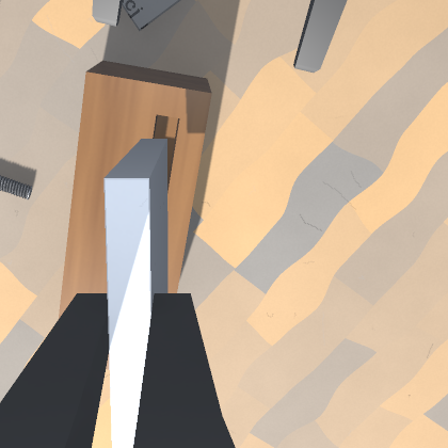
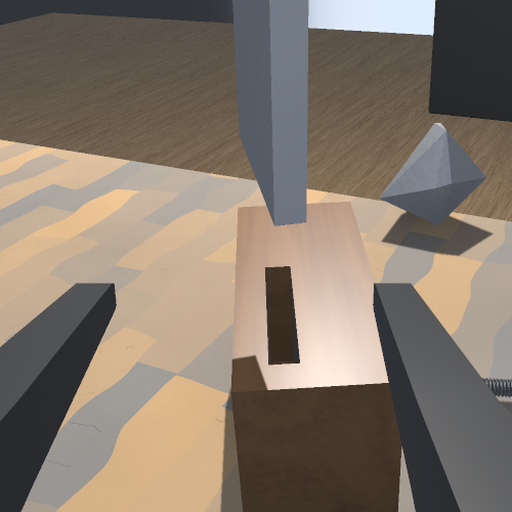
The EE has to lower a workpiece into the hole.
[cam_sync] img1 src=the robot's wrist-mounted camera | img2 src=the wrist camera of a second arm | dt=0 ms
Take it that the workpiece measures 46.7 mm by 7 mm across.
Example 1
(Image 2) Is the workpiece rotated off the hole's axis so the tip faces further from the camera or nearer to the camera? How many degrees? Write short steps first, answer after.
Tip at (269, 175)
30 mm back along its center line: (266, 48)
If it were straight, that would be at (262, 44)
The difference has a component of 2.9 px nearer to the camera
At about 0.99 px/mm, that's 2.9 / 0.99 = 2.9 mm
Its back end leans asin(2.9 / 30) = 6° that way, so its tip points further from the camera
Answer: 6° further
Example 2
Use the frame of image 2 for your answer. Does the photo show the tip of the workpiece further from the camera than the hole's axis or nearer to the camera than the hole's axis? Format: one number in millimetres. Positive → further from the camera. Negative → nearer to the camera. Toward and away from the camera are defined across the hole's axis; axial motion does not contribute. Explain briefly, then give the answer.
Image 2: tip at (269, 175), hole at (280, 310)
Image 1: tip at (155, 224), hole at (156, 189)
Let g be the gap along the axis, d the offset away from image 2's camera, and s the offset to the right in image 2
s ≈ -1.0 mm
In image 2 it looks 32.1 mm out along the axis: 0.84 g + 0.54 d = 32.1
In image 1 it looks 9.6 mm out along the axis: 0.24 g + 0.97 d - 0.01 s = 9.6
Solving: g = 37.9 mm, d = 0.5 mm
Answer: 0.5
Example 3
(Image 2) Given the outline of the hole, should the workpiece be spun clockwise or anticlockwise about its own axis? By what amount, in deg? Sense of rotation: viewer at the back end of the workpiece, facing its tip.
9° clockwise
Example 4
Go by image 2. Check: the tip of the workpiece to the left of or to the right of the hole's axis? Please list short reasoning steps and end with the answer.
Tip at (269, 175), hole at (280, 310)
Gap along the axis ≈ 37.7 mm
Pushed straight in, it lands at (276, 309)
Its miss has a component of 3.9 px to the left
Scale that way ≈ 3.79 px/mm
Offset = 3.9 / 3.79 = 1.0 mm
Answer: Left
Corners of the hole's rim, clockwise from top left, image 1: (156, 114), (179, 118), (157, 259), (135, 256)
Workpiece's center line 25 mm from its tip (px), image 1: (150, 244)
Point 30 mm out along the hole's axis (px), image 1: (153, 214)
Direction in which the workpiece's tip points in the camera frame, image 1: [0.01, -0.27, 0.96]
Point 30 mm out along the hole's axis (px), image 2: (275, 205)
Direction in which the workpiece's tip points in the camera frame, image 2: [0.00, 0.81, 0.58]
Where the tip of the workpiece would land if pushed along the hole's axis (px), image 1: (159, 192)
